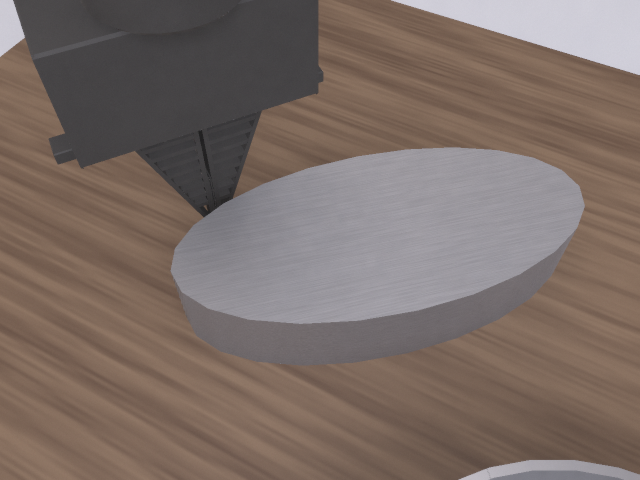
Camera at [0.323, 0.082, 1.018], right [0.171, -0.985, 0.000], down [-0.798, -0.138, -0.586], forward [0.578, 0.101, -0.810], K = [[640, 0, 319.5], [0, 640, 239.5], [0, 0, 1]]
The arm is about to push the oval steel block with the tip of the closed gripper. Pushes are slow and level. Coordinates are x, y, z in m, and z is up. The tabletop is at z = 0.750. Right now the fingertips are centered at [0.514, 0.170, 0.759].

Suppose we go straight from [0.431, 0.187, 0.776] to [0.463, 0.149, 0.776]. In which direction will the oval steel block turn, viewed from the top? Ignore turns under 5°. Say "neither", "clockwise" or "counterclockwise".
neither
